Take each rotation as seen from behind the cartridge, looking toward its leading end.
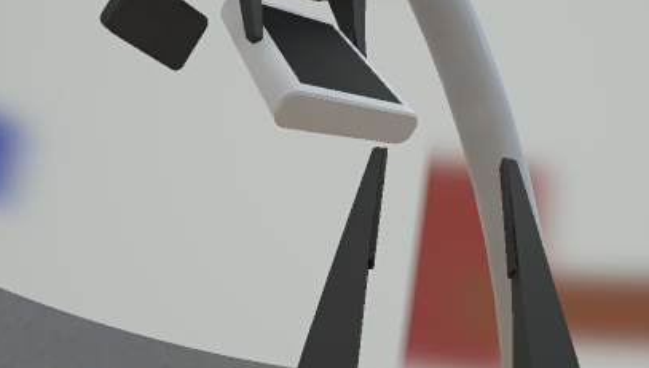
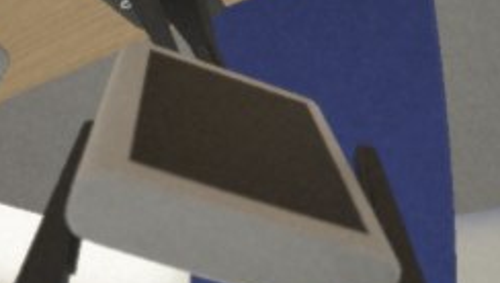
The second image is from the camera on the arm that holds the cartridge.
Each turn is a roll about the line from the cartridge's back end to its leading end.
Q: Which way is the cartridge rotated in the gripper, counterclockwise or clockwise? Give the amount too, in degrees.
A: 15° clockwise
